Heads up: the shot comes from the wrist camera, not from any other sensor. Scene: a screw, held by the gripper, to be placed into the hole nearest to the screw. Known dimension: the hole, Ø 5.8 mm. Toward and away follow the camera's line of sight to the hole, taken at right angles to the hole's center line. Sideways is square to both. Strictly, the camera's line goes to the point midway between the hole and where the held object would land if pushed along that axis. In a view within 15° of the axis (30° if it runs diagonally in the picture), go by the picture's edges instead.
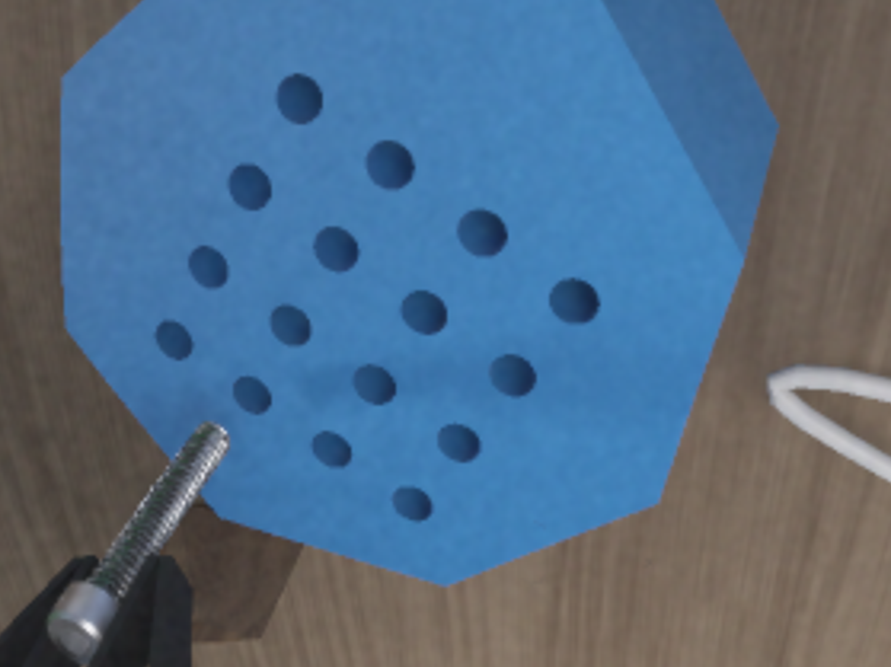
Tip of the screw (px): [214, 437]
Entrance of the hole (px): [252, 395]
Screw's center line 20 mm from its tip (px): [136, 548]
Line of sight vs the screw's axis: 48°
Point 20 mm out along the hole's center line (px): [179, 492]
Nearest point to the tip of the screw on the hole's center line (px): [219, 438]
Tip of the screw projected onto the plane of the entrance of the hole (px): [247, 394]

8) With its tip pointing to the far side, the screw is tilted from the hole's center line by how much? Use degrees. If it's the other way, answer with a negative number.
-1
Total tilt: 1°
